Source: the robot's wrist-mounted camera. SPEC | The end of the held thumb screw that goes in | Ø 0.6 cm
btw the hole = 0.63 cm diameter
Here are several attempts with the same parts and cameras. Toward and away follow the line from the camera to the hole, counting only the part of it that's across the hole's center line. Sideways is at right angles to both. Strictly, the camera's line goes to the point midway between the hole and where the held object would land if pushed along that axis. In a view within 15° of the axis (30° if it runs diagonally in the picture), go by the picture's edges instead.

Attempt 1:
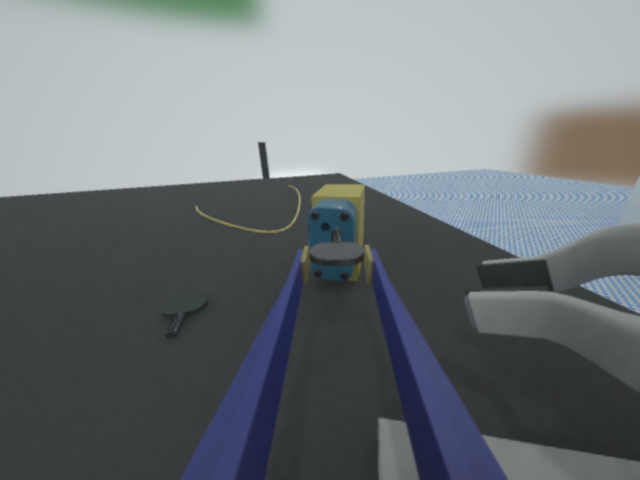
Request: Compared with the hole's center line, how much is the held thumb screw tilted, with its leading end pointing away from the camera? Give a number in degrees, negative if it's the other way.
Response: 5
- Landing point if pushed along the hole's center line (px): (338, 228)
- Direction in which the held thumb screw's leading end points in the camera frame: [0.06, -0.40, 0.91]
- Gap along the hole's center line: 7.3 mm

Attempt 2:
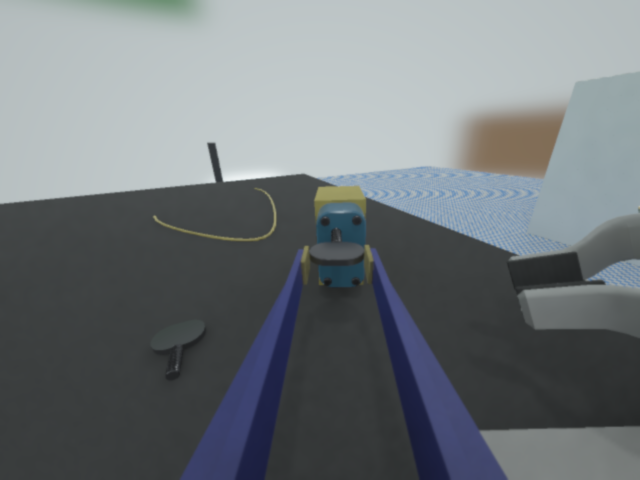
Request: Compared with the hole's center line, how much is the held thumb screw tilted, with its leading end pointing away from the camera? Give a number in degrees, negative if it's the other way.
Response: 0
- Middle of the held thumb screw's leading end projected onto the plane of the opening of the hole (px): (336, 232)
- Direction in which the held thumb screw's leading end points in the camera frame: [0.06, -0.40, 0.91]
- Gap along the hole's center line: 0.1 mm

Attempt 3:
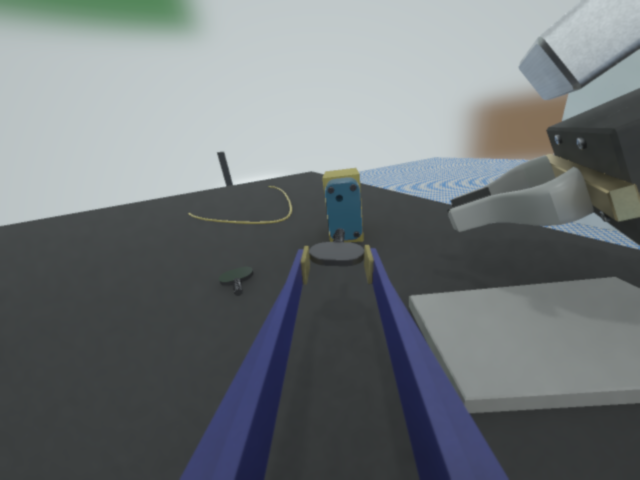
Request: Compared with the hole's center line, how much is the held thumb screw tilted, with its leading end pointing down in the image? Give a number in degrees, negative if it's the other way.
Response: 0
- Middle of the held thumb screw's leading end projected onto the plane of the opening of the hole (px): (339, 203)
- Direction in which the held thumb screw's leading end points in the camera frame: [0.14, -0.40, 0.90]
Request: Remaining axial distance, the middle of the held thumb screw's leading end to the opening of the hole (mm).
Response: Can't tell exactly when looking along the axis: roughly 58 to 79 mm. A side view would help.

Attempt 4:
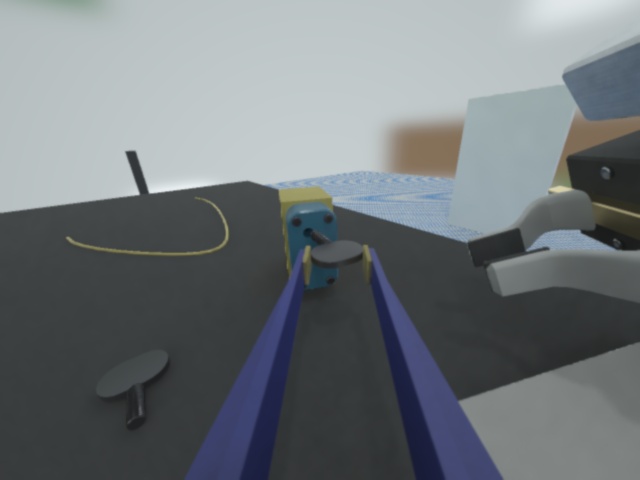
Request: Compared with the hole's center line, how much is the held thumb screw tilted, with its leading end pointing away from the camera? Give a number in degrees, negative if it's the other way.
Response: -7
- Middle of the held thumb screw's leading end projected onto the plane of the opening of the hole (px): (314, 234)
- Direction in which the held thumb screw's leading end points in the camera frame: [-0.44, -0.36, 0.83]
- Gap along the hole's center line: 0.9 mm

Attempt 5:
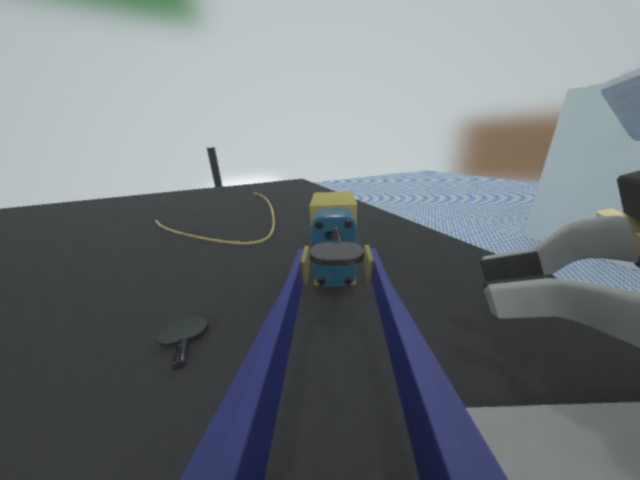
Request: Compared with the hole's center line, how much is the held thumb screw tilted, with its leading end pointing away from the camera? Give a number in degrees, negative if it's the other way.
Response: -1
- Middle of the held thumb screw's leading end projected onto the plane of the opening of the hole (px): (336, 227)
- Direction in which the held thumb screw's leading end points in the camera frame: [0.06, -0.40, 0.91]
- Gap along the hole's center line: 10.4 mm
